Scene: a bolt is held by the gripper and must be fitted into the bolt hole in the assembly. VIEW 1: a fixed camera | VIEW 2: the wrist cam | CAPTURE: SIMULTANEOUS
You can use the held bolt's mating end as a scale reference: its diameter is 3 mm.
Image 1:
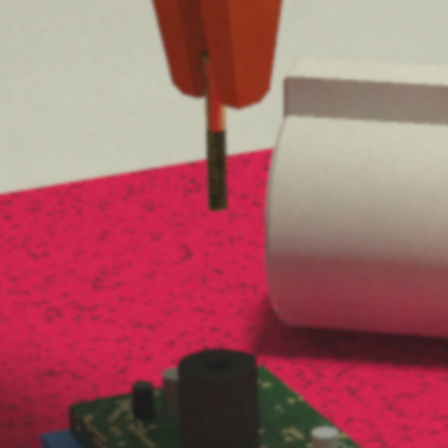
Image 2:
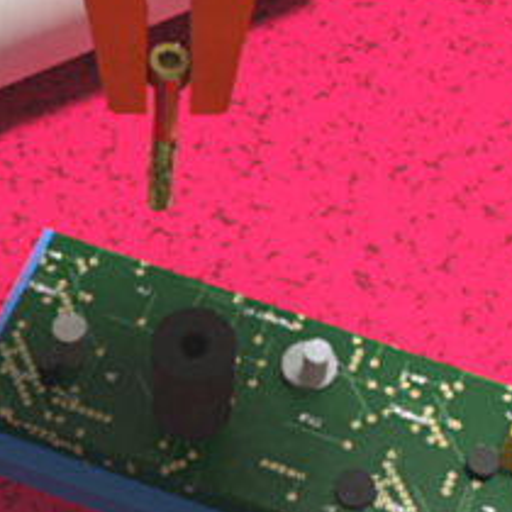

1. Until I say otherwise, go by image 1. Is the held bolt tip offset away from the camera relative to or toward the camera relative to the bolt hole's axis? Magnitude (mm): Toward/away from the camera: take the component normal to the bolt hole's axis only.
7.4 mm away

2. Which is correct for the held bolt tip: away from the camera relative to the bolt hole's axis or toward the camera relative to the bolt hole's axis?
Away

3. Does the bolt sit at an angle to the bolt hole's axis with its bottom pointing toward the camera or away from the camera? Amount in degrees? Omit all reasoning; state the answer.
4° away

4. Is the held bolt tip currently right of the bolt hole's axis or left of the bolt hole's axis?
Right

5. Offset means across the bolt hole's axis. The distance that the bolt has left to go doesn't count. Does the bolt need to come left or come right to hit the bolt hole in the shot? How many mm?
Left, 0.7 mm
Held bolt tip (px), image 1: (217, 208)
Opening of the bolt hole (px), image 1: (217, 363)
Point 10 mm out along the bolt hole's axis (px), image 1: (215, 297)
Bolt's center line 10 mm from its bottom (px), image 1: (216, 142)
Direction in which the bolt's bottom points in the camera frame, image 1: [-0.01, 0.89, 0.45]
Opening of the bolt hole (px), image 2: (194, 343)
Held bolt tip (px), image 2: (157, 202)
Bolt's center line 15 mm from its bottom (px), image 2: (165, 114)
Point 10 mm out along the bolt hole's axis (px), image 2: (196, 297)
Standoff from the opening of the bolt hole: 20.5 mm
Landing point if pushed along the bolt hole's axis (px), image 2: (158, 306)
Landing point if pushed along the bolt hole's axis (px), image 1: (222, 343)

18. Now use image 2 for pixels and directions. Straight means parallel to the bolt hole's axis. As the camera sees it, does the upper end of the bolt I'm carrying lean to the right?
Yes

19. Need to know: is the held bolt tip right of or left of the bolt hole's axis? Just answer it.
Left

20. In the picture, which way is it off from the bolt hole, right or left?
left
